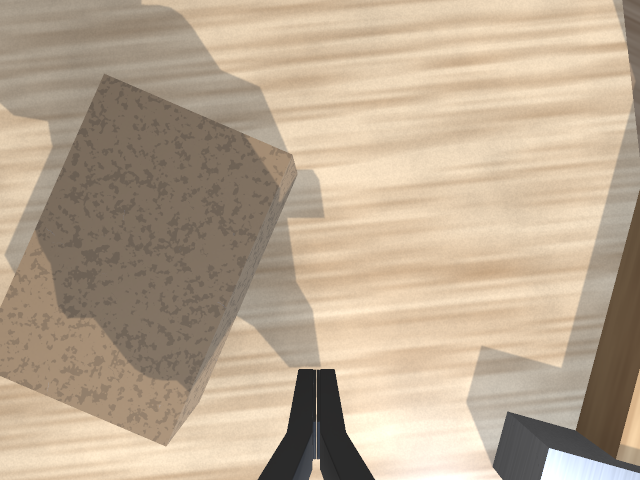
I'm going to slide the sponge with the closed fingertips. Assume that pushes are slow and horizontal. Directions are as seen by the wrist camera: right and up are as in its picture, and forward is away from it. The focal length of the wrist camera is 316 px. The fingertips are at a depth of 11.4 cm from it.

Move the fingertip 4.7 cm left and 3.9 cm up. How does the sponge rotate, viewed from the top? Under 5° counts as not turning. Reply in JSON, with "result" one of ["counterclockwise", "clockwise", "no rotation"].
{"result": "no rotation"}

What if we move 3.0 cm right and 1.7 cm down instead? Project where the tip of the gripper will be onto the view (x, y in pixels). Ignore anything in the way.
(400, 435)

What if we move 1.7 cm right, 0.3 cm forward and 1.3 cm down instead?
(363, 417)
